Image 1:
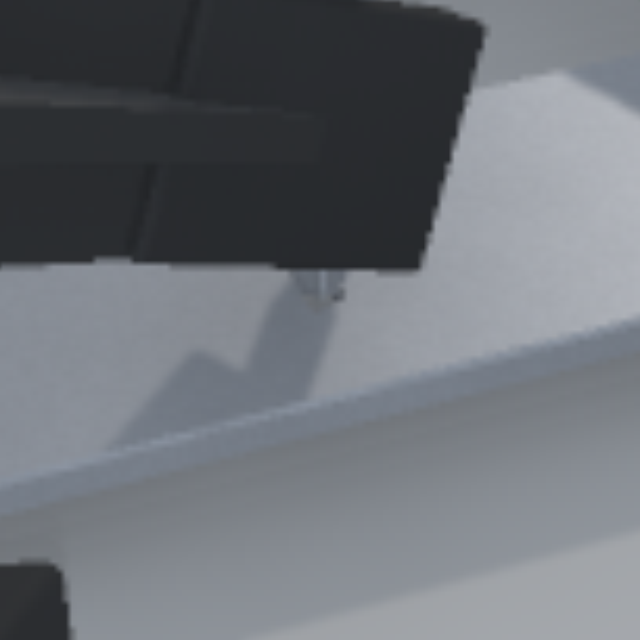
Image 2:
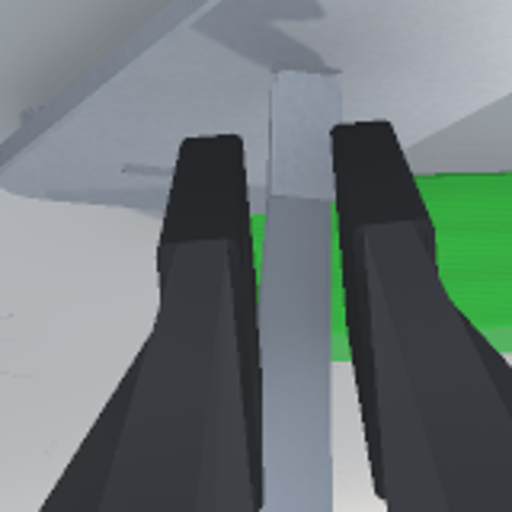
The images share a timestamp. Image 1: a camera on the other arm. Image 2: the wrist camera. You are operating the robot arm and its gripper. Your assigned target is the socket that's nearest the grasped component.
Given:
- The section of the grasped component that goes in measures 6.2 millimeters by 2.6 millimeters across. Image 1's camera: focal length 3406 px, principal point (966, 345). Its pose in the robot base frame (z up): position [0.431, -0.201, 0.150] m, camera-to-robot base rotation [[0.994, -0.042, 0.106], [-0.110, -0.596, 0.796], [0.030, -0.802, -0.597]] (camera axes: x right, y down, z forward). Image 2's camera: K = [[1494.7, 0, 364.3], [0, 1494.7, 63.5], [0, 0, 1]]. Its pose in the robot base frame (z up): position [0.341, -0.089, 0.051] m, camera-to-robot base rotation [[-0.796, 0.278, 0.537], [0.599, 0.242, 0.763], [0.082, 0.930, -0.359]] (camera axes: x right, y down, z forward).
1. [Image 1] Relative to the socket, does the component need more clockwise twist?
Yes.
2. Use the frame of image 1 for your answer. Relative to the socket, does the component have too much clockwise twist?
No.
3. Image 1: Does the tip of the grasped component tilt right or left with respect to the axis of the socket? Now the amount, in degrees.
Left, 10°
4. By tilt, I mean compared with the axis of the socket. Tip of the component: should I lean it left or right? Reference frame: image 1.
Right.
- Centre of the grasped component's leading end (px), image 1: (316, 280)
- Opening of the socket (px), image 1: (317, 284)
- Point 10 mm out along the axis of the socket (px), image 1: (305, 167)
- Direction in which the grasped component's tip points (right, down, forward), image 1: [-0.20, 0.83, 0.53]
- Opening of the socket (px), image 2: (302, 70)
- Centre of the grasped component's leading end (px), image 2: (303, 74)
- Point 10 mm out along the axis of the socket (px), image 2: (311, 189)
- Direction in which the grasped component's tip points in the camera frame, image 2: [0.03, -0.98, 0.22]
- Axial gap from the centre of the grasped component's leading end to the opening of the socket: 0.4 mm
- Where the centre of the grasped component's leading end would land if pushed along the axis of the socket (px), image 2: (303, 70)
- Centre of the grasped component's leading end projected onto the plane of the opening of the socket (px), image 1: (317, 284)
